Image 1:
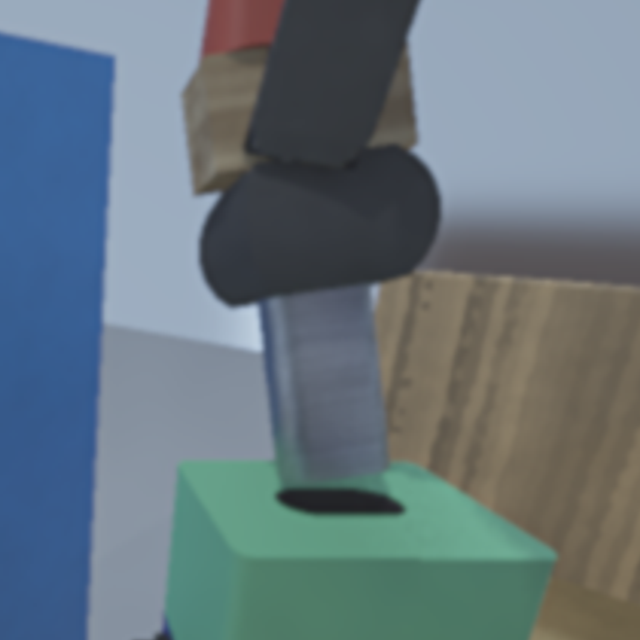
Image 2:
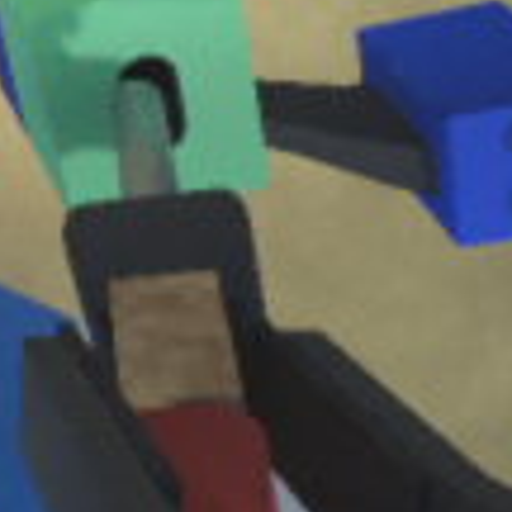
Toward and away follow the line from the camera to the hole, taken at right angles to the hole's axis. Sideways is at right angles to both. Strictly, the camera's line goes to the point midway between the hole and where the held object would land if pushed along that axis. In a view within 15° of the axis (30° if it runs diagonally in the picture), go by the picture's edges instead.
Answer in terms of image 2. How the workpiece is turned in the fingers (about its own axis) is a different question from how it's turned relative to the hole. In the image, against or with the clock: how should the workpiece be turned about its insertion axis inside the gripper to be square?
with the clock
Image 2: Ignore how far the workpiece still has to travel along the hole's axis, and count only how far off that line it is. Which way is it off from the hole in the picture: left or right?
Left
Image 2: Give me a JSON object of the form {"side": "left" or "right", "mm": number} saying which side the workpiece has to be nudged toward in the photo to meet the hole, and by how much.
{"side": "right", "mm": 1.7}
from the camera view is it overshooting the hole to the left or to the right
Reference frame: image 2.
to the left
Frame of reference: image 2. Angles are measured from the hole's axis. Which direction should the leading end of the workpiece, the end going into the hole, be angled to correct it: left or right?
left
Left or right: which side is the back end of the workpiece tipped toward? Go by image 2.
Left
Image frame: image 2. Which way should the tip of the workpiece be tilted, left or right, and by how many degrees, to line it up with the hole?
Left, 17 degrees
